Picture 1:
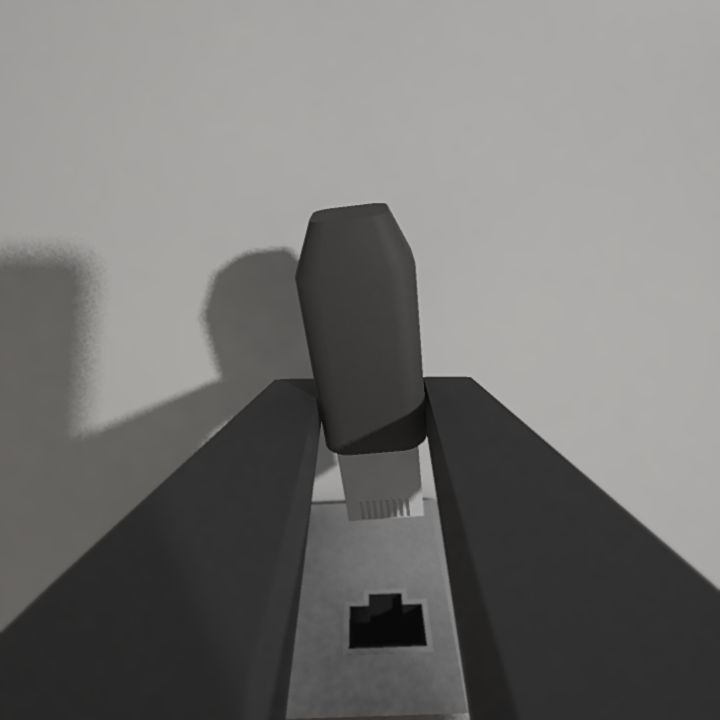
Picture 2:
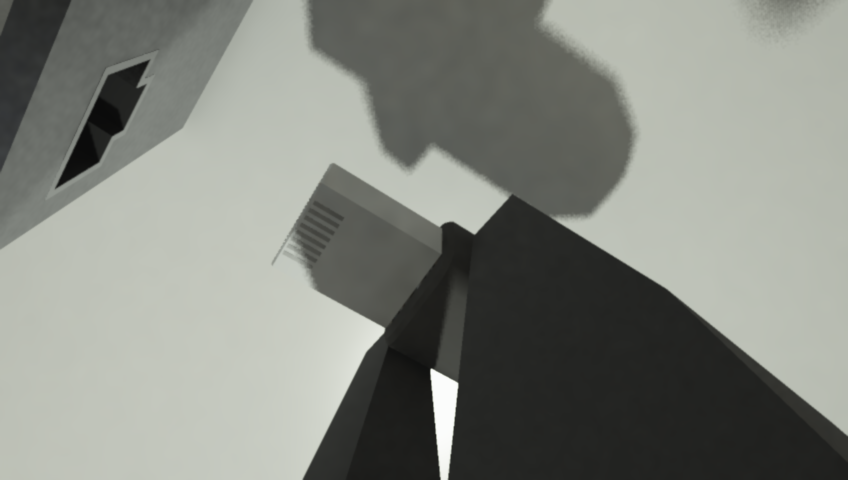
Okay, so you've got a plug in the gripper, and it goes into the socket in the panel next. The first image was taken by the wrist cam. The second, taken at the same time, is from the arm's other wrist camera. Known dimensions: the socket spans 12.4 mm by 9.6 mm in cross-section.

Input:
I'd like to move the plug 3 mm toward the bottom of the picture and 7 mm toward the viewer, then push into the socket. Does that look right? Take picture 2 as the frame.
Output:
No. Tilt the plug's tail end 3° toward the bottom of the picture, pivoting on its leading end. Then make that move, and guide it straight in.
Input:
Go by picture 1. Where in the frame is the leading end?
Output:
[385, 504]
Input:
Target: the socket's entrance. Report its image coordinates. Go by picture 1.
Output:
[386, 625]
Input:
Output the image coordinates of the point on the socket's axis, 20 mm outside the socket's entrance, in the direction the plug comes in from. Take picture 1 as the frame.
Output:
[382, 538]
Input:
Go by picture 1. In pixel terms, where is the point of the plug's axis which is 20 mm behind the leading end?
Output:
[372, 398]
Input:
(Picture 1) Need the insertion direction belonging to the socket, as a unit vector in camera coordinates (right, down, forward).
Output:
[0.05, 0.89, 0.46]
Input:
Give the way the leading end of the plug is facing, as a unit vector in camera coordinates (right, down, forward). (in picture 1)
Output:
[0.12, 0.88, 0.46]
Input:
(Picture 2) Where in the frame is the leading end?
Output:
[301, 212]
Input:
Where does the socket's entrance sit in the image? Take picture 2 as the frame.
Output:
[102, 123]
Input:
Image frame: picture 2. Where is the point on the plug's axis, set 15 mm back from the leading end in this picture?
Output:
[415, 279]
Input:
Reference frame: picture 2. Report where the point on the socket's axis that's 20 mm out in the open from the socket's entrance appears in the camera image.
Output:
[295, 244]
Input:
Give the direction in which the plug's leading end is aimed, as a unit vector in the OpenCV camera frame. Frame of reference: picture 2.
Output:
[-0.84, -0.50, -0.23]
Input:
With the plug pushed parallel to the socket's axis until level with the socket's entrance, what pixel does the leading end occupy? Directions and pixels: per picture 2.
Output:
[140, 108]
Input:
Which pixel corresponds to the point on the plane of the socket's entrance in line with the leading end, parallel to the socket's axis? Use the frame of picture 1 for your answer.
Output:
[388, 584]
